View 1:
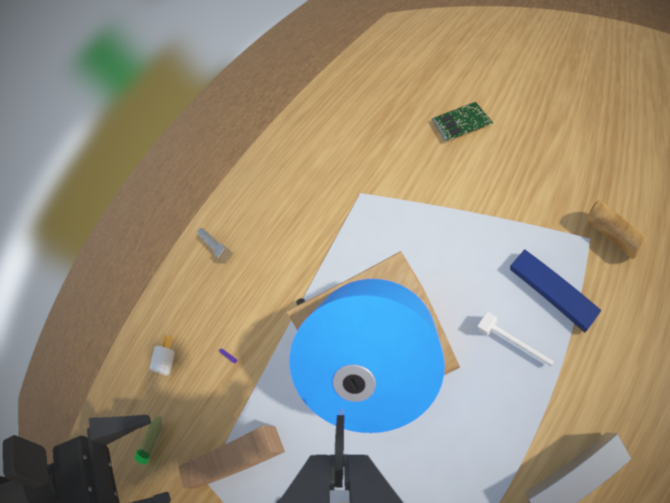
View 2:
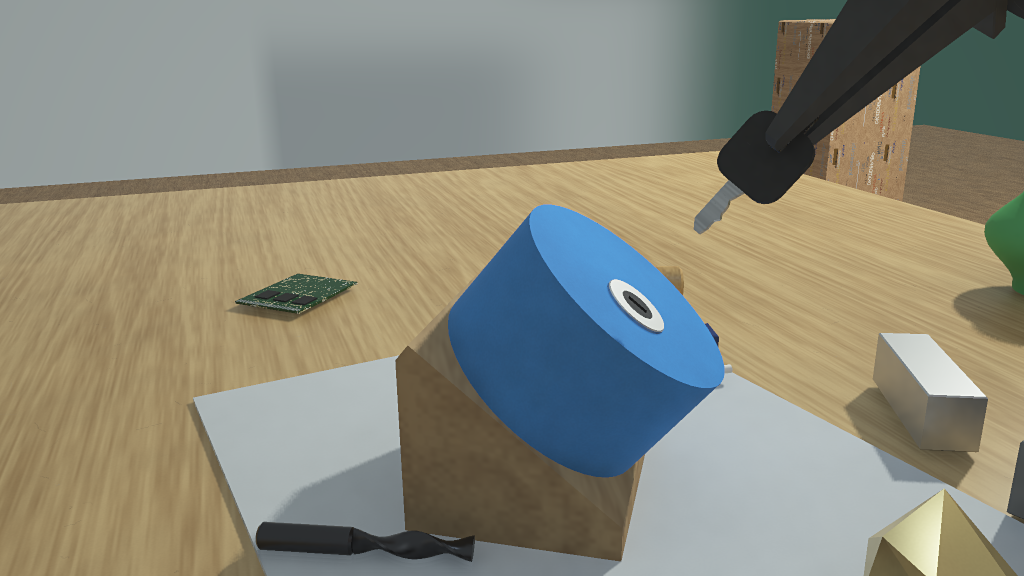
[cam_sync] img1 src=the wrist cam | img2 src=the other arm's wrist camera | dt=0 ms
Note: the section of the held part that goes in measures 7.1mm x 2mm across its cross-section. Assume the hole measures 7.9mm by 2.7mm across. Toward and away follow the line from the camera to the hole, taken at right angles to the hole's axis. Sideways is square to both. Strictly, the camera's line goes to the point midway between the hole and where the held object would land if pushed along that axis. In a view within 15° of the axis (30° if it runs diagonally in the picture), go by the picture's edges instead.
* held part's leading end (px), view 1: [341, 412]
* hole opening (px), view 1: [353, 384]
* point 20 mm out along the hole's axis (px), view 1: [348, 403]
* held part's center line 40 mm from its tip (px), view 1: [339, 464]
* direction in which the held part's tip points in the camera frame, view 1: [0.04, -0.01, 1.00]
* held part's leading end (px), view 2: [696, 232]
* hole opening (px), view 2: [637, 304]
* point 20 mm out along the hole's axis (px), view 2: [677, 262]
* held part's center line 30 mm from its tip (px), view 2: [762, 160]
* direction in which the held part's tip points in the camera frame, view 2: [-0.64, 0.74, 0.22]
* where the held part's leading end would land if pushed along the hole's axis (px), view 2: [632, 299]
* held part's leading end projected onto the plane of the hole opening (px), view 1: [352, 380]
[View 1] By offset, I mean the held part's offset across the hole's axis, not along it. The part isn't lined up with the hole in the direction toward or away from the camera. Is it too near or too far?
Too near
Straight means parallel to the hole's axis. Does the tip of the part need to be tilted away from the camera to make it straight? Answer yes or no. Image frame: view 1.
no
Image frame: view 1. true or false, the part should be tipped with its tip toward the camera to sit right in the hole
true
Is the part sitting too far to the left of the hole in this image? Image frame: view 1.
Yes
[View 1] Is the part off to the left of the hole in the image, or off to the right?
It's off to the left.
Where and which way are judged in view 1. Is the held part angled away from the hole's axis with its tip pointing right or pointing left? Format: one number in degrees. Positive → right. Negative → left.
-8
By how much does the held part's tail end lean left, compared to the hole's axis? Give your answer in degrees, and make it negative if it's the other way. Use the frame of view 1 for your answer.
-8
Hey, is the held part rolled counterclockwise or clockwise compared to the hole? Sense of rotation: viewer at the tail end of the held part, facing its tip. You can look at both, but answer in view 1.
clockwise
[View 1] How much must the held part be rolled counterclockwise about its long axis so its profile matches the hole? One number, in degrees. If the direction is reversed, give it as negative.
29
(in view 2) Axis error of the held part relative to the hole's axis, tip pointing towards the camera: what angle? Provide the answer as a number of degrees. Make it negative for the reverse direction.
10
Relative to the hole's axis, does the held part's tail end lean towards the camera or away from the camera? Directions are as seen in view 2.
away
